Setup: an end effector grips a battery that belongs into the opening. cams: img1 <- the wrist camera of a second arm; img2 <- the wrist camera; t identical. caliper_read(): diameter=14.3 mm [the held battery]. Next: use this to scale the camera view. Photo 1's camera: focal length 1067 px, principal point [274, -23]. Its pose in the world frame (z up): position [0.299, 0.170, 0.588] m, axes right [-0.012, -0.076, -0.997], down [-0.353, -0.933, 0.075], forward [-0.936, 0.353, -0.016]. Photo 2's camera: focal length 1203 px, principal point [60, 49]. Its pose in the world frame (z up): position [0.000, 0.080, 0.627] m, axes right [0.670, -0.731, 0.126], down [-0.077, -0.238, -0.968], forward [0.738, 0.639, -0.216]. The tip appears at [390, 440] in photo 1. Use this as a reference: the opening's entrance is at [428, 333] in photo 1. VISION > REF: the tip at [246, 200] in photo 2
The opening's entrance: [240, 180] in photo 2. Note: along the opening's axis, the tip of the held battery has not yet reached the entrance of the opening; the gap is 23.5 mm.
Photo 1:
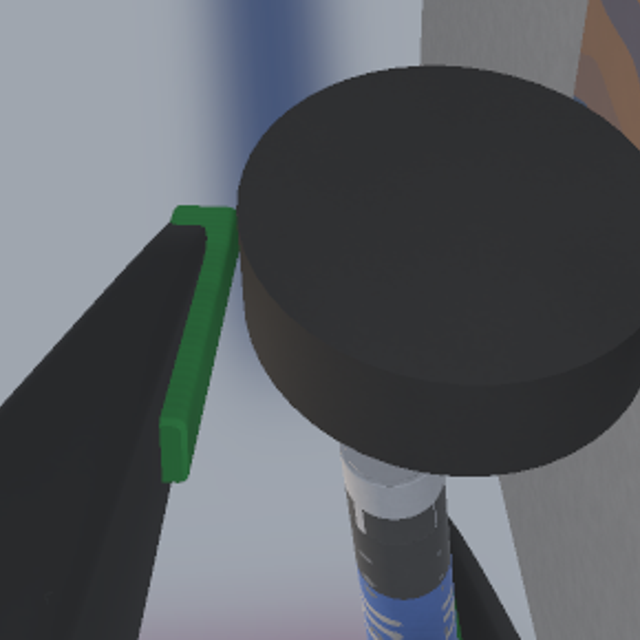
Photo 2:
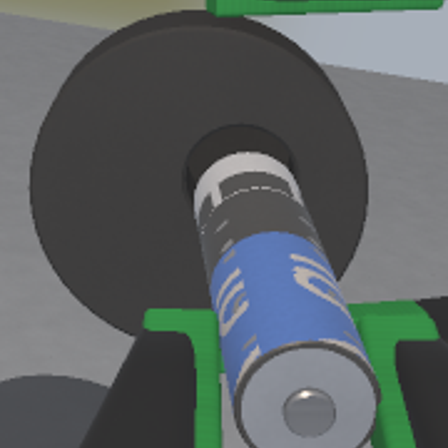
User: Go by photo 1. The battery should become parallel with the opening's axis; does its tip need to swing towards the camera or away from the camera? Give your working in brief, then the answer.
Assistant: Tip at [390, 440]
30 mm back along its center line: [404, 571]
If it were straight, that would be at [385, 555]
The difference has a component of 14.8 px towards the camera
At about 6.5 px/mm, that's 14.8 / 6.5 = 2.3 mm
Its tail end leans asin(2.3 / 30) = 4° that way, so its tip points away from the camera
Answer: towards
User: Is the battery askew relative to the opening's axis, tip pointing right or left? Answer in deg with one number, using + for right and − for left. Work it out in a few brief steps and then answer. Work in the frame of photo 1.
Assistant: Tip at [390, 440]
30 mm back along its center line: [404, 571]
If it were straight, that would be at [385, 555]
The difference has a component of 20.6 px right
At about 6.57 px/mm, that's 20.6 / 6.57 = 3.1 mm
Its tail end leans asin(3.1 / 30) = 6° that way, so its tip points left
Answer: -6
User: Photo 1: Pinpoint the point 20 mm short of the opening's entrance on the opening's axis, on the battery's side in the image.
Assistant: [422, 427]
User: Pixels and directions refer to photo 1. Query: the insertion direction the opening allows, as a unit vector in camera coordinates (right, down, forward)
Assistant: [-0.04, -0.83, -0.55]
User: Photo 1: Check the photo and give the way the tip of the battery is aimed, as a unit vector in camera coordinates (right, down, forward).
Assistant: [-0.13, -0.87, -0.47]
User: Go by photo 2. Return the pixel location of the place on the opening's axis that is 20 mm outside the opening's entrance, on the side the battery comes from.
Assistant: [245, 222]
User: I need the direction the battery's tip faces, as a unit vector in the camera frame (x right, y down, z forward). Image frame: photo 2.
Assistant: [0.03, -0.28, 0.96]
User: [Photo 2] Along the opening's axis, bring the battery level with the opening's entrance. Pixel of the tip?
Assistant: [240, 154]
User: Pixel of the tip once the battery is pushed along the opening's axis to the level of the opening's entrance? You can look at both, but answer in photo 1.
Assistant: [394, 331]
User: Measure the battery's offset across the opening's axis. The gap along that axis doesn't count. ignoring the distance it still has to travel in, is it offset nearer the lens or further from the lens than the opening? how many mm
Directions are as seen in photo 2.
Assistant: nearer the lens, 4.3 mm
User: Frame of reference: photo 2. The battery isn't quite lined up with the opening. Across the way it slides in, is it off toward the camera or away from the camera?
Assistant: toward
